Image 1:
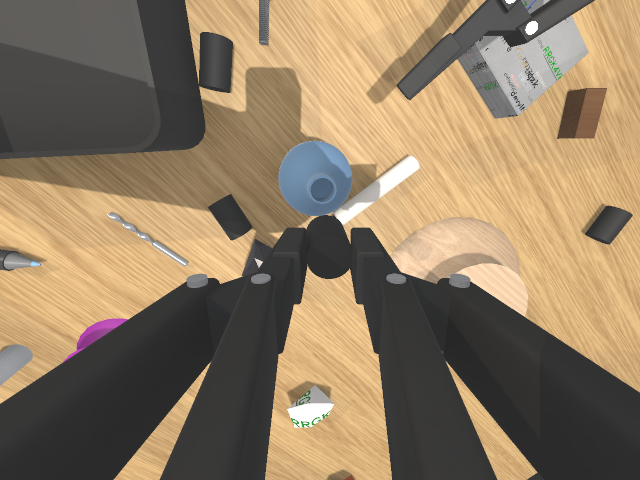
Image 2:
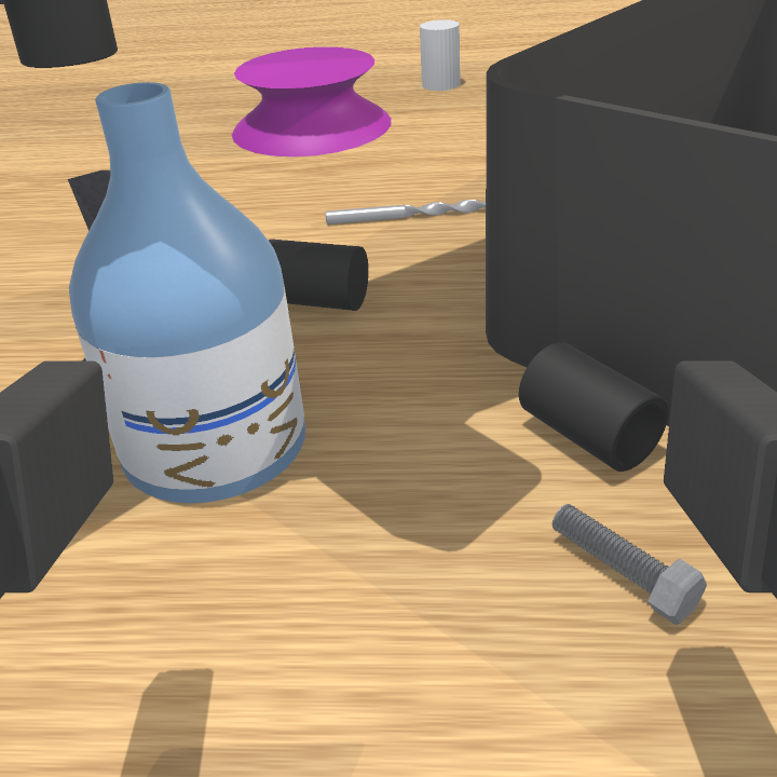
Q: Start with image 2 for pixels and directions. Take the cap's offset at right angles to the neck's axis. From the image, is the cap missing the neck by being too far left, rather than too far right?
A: Yes
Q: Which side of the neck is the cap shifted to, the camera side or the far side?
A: The far side, 17 mm.
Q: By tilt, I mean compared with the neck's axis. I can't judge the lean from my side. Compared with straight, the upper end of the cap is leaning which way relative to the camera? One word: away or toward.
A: away
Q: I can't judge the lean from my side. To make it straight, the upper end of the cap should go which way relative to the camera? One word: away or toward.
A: toward
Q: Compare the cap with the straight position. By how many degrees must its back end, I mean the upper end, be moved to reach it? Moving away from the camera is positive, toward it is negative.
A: -3.2°
